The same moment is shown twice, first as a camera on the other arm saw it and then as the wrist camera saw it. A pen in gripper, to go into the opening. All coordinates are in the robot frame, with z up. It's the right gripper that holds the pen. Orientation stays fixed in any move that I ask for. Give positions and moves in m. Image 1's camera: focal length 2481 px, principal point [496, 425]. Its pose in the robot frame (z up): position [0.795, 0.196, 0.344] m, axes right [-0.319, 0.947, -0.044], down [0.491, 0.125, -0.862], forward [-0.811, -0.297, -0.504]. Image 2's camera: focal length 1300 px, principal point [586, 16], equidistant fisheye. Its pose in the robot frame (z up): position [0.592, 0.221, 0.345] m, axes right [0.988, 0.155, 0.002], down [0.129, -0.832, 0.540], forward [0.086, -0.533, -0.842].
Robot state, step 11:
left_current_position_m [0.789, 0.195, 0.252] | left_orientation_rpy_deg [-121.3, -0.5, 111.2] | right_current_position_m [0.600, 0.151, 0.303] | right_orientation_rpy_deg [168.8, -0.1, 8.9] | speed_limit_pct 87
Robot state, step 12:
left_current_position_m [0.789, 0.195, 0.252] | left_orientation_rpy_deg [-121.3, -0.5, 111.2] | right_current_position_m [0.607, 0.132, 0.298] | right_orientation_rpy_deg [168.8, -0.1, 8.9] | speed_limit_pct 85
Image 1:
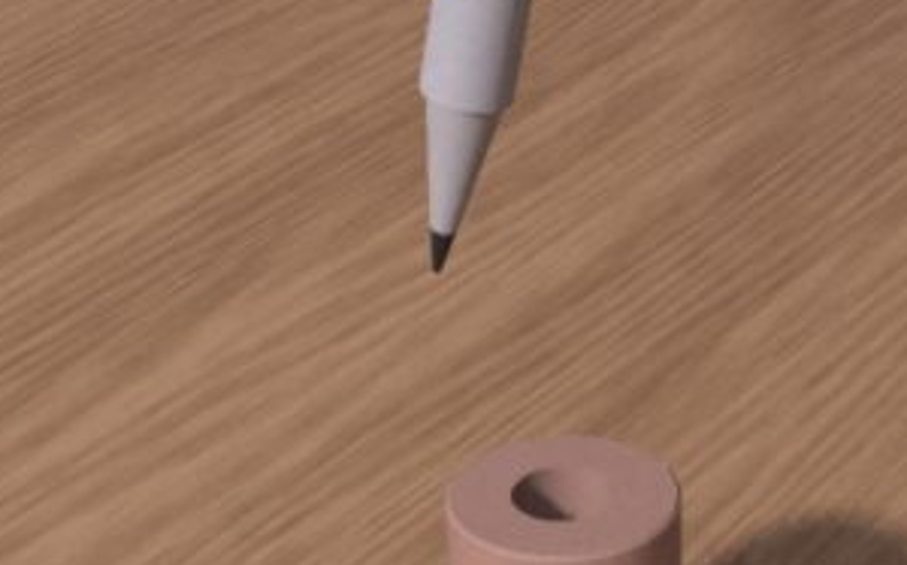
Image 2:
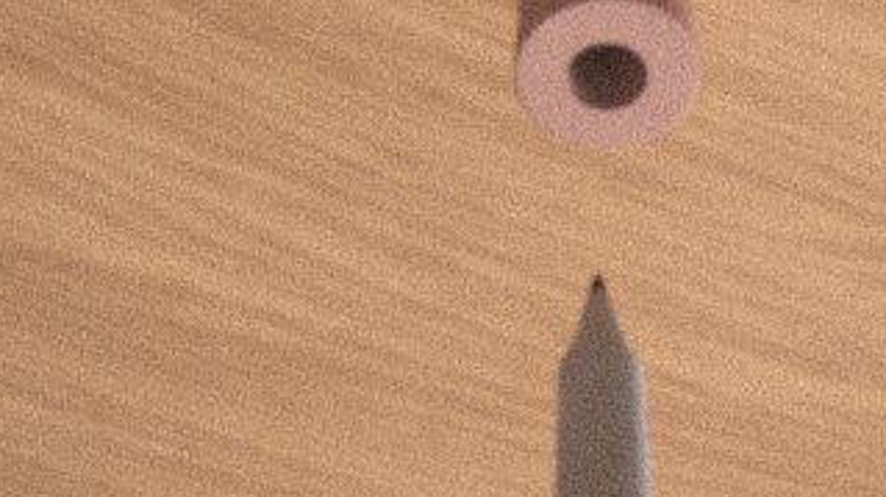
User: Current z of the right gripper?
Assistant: 0.298 m
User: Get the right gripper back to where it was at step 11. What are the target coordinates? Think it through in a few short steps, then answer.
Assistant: Now at [0.607, 0.132, 0.298]
Move by [-0.007, 0.019, 0.005]
x: 0.607 - 0.007 = 0.600
y: 0.132 + 0.019 = 0.151
z: 0.298 + 0.005 = 0.303
=> [0.600, 0.151, 0.303]
